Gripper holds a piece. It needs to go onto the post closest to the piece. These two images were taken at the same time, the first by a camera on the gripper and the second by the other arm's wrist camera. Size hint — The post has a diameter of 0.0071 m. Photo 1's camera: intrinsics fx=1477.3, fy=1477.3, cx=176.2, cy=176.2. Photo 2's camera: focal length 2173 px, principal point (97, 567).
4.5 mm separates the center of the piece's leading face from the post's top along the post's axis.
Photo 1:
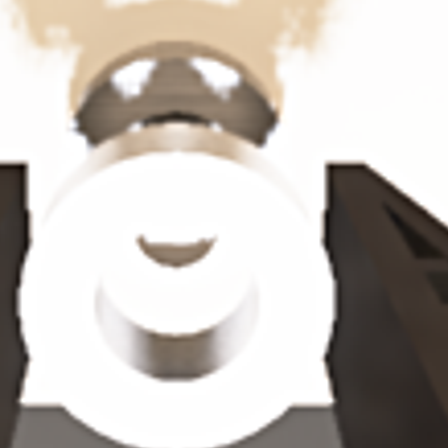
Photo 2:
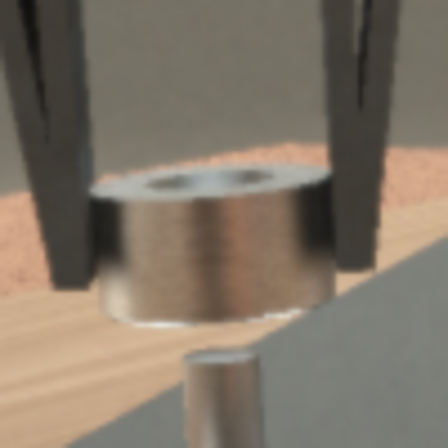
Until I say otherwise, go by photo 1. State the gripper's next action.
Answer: It's lined up and straight, so guide it straight on.
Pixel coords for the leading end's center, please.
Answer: (176, 259)
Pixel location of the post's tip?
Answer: (176, 227)
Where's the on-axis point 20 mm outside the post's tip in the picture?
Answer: (176, 309)
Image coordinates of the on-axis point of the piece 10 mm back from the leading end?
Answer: (176, 301)
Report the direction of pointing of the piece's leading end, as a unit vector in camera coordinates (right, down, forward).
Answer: [0.00, -0.24, 0.97]
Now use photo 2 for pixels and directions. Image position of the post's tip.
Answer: (220, 354)
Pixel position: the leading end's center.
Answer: (217, 302)
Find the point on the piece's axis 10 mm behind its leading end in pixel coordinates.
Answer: (210, 190)
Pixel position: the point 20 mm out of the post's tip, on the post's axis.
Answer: (206, 129)
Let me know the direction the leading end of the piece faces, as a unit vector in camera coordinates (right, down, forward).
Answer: [0.08, 0.95, 0.30]
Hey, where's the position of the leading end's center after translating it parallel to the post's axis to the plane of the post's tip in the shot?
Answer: (220, 351)
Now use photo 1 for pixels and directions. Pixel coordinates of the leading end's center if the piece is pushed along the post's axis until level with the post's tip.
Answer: (176, 243)
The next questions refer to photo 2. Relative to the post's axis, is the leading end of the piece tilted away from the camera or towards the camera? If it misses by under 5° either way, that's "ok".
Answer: ok
